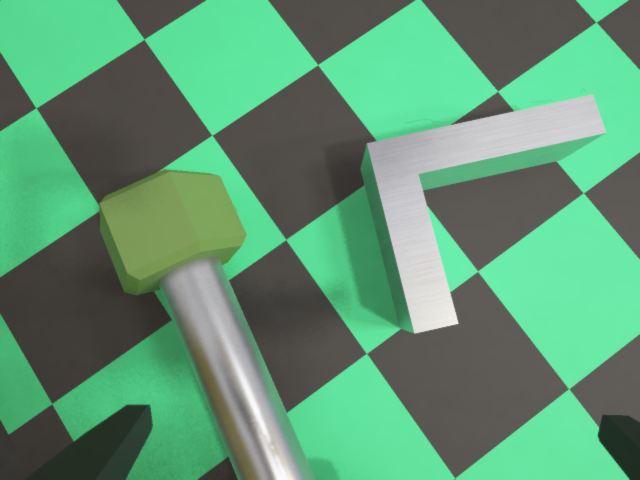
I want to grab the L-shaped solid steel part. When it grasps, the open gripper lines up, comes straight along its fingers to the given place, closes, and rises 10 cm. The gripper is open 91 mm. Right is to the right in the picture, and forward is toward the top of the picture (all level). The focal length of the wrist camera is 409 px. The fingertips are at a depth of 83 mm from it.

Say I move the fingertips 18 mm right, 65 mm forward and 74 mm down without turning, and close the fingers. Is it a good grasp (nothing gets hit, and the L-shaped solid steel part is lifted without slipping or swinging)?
Yes.

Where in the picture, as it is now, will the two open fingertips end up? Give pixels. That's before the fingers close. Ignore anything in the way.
[281, 196] and [506, 199]

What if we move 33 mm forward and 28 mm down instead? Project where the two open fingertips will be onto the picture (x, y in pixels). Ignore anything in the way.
[200, 267] and [522, 272]

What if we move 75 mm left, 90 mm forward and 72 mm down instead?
[59, 138] and [277, 141]

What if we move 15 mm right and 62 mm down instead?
[267, 367] and [525, 372]
